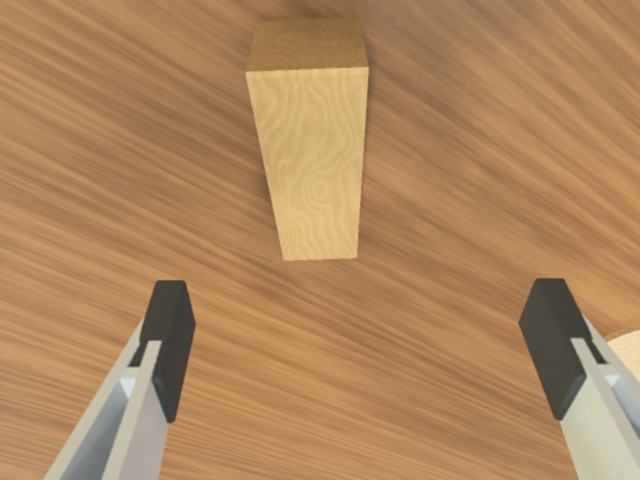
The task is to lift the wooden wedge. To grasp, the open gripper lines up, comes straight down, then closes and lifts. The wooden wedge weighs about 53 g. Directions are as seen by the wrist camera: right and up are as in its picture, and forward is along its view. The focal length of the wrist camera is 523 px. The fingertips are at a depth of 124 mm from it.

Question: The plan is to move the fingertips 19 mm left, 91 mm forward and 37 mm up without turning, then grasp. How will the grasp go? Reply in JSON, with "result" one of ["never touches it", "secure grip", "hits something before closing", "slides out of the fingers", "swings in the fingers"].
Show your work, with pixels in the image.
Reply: Open fingertips: (199, 185) and (392, 184)
Their height above the table: 10 mm
Way in: clear.
The fingers overlap it by 13 mm from their tips.
Width at the pads: 35 mm
Once gripped, the pads press on it head-on.
Weight: about 53 g
Center of mass: (313, 140), 23 mm horizontally from the middle of where it's gripped
The pads can hold that.
Answer: {"result": "secure grip"}
